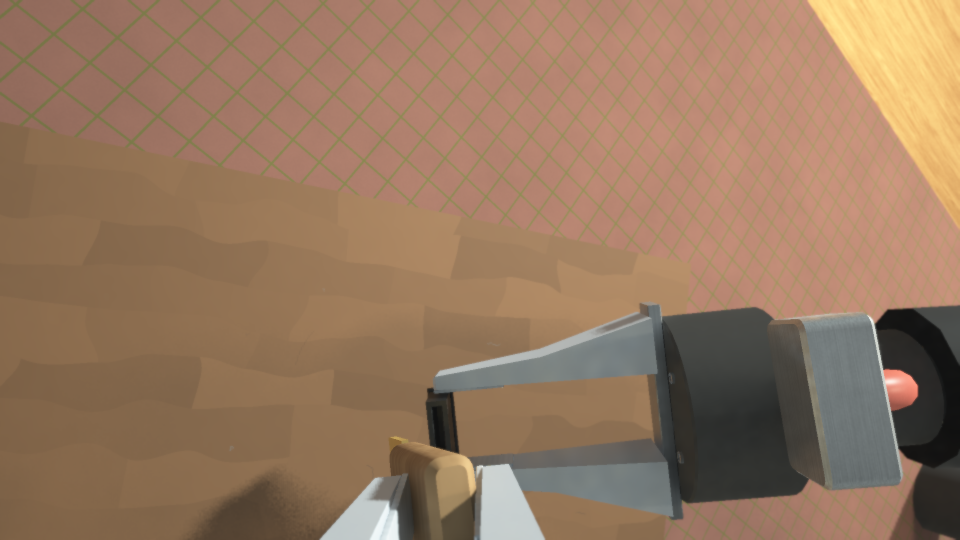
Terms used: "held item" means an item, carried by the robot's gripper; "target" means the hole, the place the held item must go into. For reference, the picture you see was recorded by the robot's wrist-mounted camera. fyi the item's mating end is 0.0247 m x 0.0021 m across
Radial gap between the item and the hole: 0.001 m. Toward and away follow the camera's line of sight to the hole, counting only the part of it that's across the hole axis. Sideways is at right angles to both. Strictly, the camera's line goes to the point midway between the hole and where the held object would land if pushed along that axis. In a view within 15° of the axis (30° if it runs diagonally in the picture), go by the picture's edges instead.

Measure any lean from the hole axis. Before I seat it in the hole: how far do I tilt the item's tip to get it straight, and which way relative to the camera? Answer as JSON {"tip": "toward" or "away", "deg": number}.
{"tip": "toward", "deg": 20}

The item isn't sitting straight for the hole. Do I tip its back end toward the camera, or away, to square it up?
Away

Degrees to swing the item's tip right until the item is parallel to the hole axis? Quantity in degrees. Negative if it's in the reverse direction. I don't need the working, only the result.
+12

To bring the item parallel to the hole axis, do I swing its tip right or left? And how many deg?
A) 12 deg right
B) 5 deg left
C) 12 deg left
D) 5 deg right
A
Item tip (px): (393, 472)
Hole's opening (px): (439, 436)
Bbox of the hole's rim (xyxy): [431, 406, 447, 467]
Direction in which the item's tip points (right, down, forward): [-0.30, 0.23, 0.93]
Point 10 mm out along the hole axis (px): (437, 444)
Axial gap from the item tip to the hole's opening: 53.8 mm
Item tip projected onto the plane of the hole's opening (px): (413, 428)
